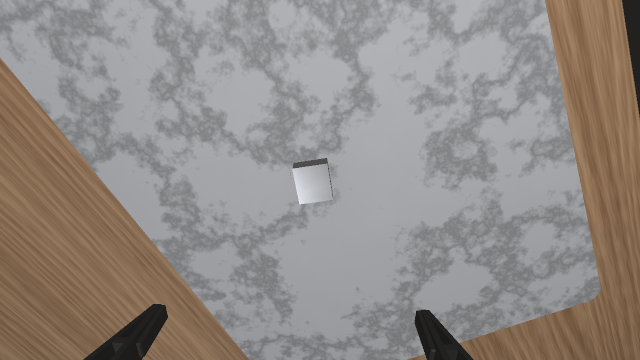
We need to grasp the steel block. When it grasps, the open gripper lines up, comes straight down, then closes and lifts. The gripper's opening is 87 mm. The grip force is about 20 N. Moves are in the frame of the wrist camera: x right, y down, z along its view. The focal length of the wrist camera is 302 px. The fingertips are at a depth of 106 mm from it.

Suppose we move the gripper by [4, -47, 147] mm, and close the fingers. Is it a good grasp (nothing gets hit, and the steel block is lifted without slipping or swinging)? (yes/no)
yes

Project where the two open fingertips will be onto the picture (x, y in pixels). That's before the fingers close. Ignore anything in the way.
[260, 179] and [364, 180]

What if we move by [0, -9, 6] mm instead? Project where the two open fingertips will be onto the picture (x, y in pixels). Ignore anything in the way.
[175, 279] and [409, 284]

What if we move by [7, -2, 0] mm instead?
[186, 305] and [434, 310]
